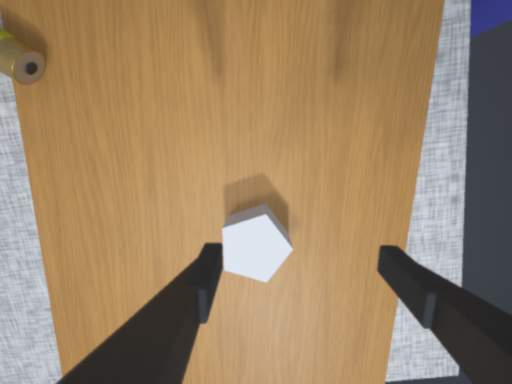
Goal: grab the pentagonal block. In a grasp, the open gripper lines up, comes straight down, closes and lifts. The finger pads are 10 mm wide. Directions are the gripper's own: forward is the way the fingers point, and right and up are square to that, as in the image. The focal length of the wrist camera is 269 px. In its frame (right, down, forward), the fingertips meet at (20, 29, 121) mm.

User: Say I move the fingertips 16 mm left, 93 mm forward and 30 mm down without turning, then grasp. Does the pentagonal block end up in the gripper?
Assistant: Yes.

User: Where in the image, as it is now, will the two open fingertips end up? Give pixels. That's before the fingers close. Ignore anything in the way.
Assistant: (220, 237) and (305, 238)

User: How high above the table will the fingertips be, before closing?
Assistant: 7 mm
